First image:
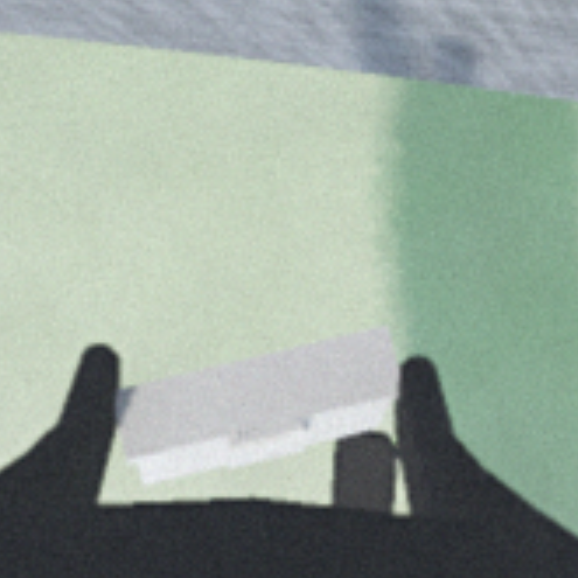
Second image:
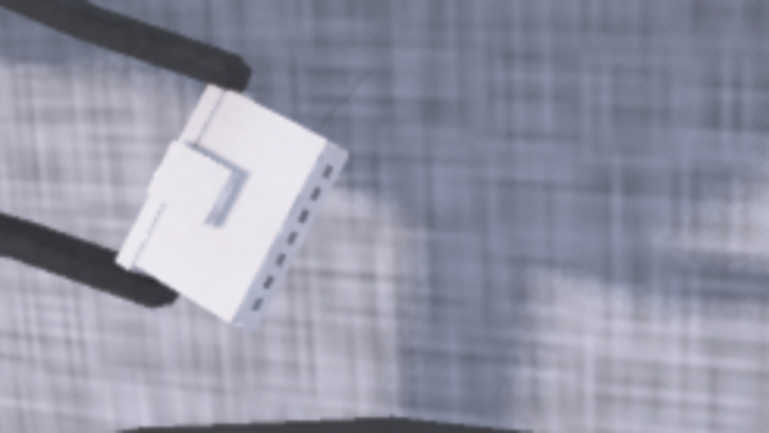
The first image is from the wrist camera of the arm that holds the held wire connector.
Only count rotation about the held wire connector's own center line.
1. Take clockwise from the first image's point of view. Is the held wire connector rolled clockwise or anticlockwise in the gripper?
Anticlockwise
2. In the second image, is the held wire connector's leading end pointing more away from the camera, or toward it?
Toward
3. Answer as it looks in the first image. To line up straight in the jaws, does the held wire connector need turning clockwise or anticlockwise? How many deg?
Clockwise, 16°
